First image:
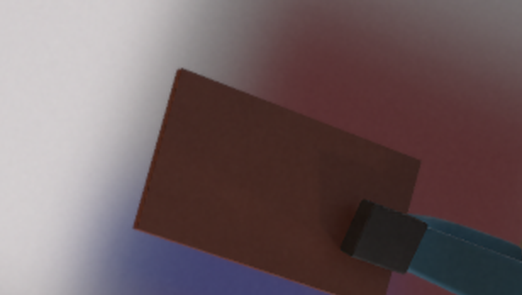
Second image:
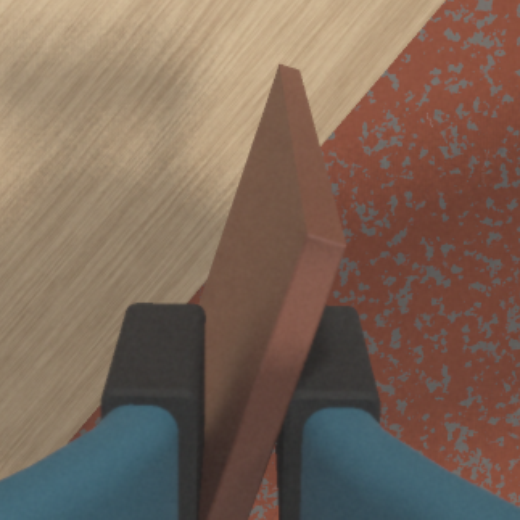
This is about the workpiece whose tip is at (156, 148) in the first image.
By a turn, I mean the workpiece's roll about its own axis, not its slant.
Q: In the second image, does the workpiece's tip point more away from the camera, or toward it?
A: Away
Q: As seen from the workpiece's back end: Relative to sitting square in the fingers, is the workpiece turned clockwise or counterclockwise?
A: Clockwise
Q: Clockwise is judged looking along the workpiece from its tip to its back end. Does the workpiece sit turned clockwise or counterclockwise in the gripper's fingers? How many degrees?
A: Counterclockwise, 17°
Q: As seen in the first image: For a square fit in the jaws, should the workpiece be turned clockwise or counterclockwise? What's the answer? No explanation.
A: Clockwise
